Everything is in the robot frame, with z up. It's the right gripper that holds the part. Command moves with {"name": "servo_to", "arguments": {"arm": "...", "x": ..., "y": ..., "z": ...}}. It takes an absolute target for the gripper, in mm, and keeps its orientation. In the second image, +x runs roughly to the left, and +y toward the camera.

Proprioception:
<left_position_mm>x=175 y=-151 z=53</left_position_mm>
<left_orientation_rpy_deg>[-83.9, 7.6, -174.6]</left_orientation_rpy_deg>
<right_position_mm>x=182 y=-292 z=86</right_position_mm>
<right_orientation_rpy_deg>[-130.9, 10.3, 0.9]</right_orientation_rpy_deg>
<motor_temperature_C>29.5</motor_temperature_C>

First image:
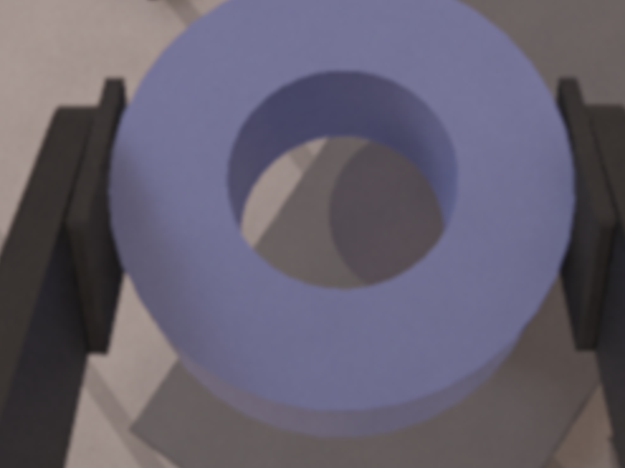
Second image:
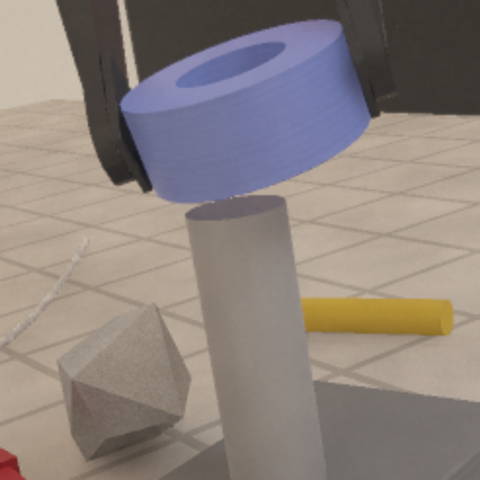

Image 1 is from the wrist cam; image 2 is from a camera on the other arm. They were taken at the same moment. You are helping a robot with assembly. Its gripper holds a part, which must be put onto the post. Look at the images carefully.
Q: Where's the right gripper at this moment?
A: x=182 y=-292 z=86
